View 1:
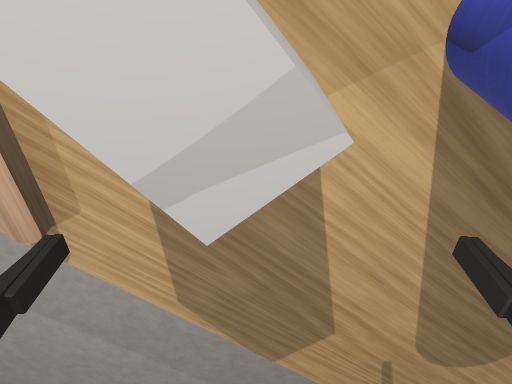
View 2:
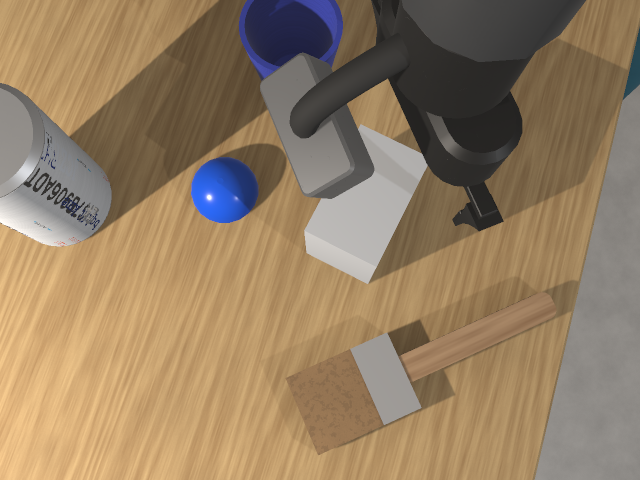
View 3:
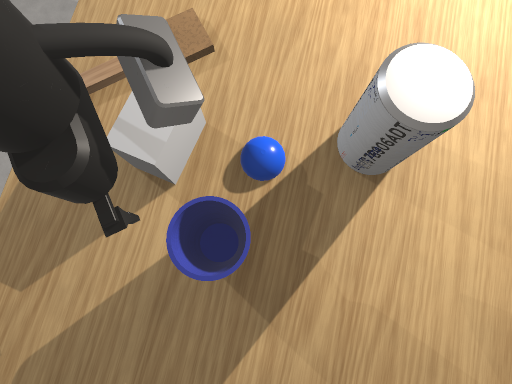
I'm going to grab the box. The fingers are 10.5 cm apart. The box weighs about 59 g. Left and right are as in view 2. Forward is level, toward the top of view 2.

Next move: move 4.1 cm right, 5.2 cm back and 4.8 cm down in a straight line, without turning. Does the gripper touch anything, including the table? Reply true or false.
false
